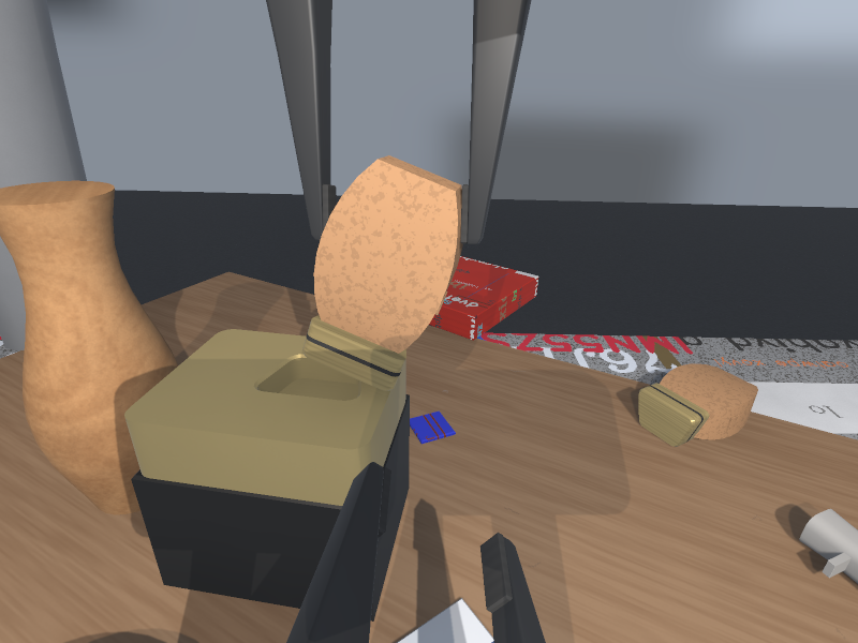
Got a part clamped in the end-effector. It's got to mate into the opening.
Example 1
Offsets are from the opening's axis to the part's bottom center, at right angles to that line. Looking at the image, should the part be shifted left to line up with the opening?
Yes
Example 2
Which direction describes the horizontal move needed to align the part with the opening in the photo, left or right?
Left
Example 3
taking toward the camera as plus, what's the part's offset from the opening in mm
+3.9 mm
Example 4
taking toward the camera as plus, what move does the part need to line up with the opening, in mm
-3.9 mm
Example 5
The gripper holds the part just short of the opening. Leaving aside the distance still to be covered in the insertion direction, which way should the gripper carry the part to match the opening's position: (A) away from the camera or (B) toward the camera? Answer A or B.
A
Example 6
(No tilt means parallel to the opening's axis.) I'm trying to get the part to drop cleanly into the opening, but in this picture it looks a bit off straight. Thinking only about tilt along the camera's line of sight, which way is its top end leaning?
Toward the camera
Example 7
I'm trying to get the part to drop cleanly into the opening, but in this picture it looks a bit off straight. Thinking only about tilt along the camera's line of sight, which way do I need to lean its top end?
Away from the camera
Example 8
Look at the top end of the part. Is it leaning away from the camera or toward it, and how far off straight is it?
Toward the camera, 4 degrees
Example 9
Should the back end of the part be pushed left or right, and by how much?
Left, 18°
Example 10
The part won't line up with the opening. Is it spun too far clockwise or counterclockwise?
It's spun 2° too far clockwise.
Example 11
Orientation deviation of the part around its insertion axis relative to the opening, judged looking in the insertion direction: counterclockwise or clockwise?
clockwise
